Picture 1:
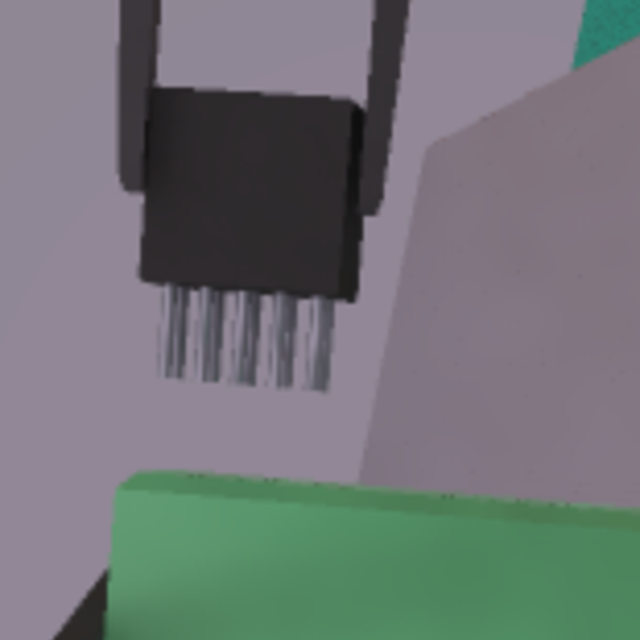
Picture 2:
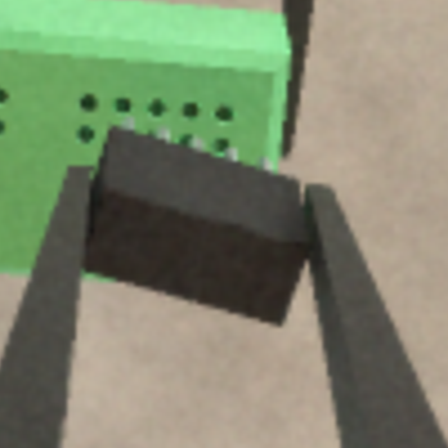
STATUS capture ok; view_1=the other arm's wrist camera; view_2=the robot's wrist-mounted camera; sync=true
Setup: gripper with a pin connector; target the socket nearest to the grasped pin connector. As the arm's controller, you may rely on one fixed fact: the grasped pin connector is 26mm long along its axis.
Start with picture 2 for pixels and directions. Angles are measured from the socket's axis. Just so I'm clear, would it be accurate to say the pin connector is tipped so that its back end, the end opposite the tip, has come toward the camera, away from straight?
Yes
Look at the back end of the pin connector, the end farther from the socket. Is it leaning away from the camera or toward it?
Toward it
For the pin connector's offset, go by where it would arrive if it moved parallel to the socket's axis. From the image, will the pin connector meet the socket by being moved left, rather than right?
Yes
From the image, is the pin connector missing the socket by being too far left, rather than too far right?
No
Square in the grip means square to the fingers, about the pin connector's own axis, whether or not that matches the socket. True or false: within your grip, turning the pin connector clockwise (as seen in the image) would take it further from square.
True
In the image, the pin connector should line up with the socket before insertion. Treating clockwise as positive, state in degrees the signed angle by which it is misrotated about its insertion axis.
+12°
